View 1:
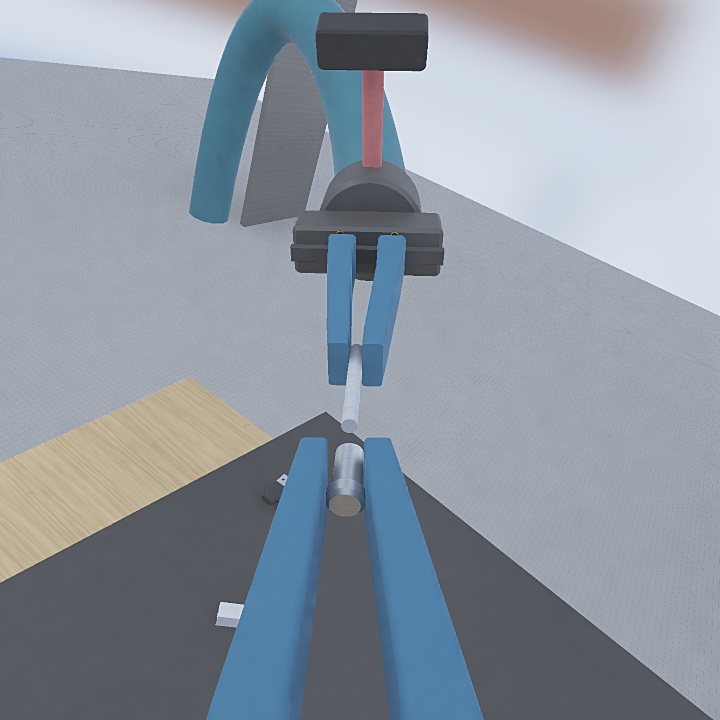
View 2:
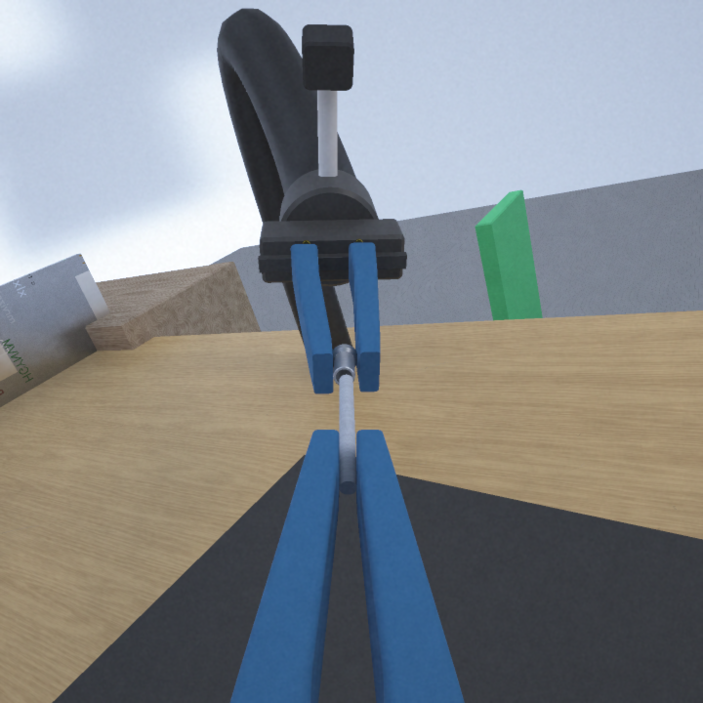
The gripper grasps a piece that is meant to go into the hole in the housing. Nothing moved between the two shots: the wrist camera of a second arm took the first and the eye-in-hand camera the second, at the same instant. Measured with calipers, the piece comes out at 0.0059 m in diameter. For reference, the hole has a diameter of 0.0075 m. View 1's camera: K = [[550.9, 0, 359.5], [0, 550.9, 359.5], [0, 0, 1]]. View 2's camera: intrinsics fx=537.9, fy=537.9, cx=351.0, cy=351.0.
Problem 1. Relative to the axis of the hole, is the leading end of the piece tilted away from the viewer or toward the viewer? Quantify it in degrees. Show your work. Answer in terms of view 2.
Leading end at (346,380)
50 mm back along its center line: (347,458)
If it were straight, that would be at (345,446)
The difference has a component of 13.5 px away from the viewer
At about 2.45 px/mm, that's 13.5 / 2.45 = 5.5 mm
Its back end leans asin(5.5 / 50) = 6° that way, so its leading end points toward the viewer
Final answer: 6° toward
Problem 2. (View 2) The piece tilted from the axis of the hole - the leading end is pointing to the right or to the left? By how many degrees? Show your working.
Leading end at (346,380)
50 mm back along its center line: (347,458)
If it were straight, that would be at (345,446)
The difference has a component of 2.3 px to the right
At about 2.9 px/mm, that's 2.3 / 2.9 = 0.8 mm
Its back end leans asin(0.8 / 50) = 1° that way, so its leading end points to the left
Final answer: 1° left
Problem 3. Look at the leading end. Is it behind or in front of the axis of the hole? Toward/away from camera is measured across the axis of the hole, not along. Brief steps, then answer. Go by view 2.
View 2: leading end at (346,380), hole at (344,376)
View 1: leading end at (349,426), hole at (350,453)
Let g be the gap along the axis, d the offset away from view 2's camera, and s the offset to the right in view 2
s ≈ 0.9 mm
In view 2 it looks 1.5 mm out along the axis: 0.44 g + 0.9 d = 1.5
In view 1 it looks 9.5 mm out along the axis: 0.68 g - 0.73 d - 0.07 s = 9.5
Solving: g = 10.4 mm, d = -3.4 mm
Final answer: in front
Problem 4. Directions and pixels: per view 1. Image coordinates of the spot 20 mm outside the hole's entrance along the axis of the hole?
(353,416)
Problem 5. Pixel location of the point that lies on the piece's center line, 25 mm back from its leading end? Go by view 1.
(352,391)
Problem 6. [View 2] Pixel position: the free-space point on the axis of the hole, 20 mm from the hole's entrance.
(343,398)
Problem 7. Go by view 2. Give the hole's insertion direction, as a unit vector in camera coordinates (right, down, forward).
[-0.01, -0.40, 0.92]
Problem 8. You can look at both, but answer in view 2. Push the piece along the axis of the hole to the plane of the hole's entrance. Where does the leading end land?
(346,370)
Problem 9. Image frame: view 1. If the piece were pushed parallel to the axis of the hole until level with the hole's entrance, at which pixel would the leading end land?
(347,445)
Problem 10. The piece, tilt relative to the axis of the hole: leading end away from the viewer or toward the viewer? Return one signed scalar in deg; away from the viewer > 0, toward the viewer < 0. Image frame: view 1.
-6
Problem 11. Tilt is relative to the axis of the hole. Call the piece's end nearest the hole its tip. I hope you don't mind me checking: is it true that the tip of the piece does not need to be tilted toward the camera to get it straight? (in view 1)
Yes
